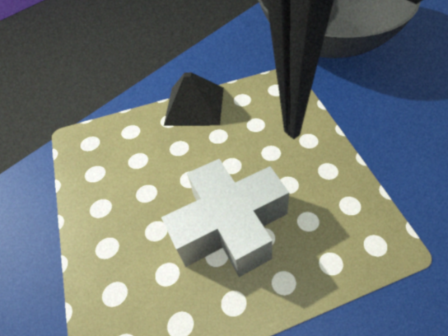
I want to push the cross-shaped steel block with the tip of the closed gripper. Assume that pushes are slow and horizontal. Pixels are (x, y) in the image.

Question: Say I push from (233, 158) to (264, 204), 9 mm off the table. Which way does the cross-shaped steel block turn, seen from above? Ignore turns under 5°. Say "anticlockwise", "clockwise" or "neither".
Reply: clockwise
